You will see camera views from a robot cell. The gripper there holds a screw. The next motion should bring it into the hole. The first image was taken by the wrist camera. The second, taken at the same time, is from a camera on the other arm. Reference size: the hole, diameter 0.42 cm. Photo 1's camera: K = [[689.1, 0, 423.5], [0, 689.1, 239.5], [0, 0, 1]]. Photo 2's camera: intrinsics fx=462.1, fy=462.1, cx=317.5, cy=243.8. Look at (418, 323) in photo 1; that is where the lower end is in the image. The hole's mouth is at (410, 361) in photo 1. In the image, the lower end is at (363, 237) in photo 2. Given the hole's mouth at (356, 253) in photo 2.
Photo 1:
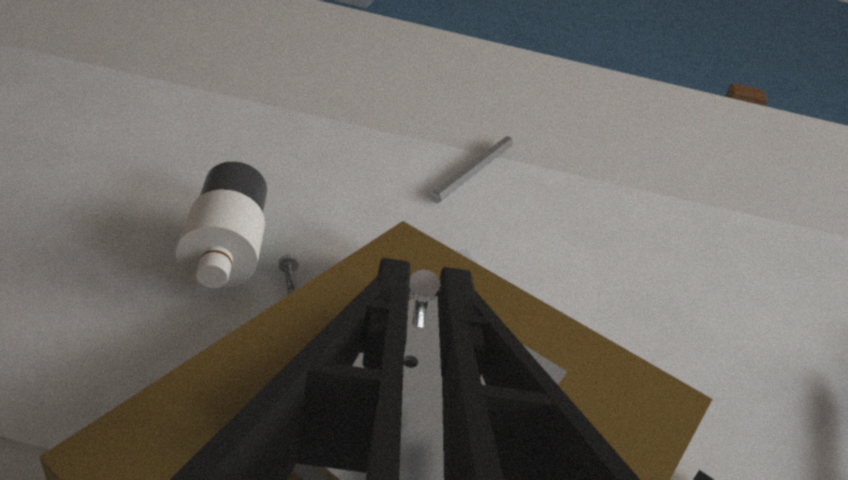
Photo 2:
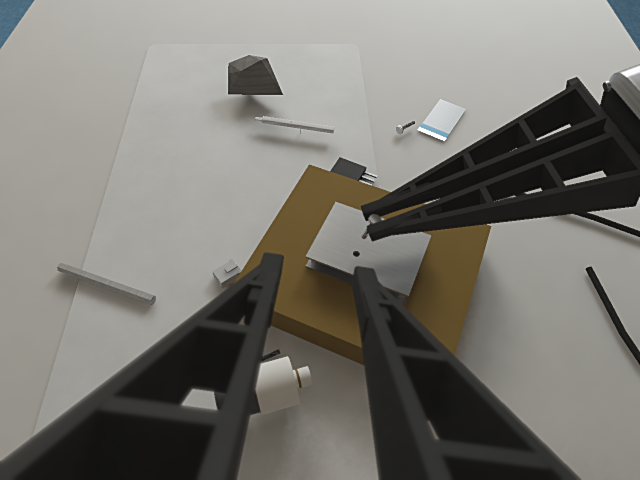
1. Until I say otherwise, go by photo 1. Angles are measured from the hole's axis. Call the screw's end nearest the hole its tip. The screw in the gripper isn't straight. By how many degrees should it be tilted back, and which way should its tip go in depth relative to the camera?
16°, tip toward the camera

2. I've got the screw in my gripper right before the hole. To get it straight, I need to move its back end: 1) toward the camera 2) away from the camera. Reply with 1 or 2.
2

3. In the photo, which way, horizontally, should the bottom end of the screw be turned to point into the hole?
Left

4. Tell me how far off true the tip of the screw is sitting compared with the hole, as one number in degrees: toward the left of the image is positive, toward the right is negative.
-2°

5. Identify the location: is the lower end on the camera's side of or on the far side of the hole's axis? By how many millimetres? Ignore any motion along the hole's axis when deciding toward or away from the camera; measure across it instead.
camera's side, 2.7 mm
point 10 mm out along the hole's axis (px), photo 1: (415, 334)
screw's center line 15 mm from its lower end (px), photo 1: (423, 289)
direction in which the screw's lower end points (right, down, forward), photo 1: [-0.08, 0.60, 0.80]
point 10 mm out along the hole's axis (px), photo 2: (357, 244)
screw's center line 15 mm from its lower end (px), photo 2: (374, 221)
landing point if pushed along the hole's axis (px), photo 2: (360, 253)
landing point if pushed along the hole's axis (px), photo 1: (409, 369)
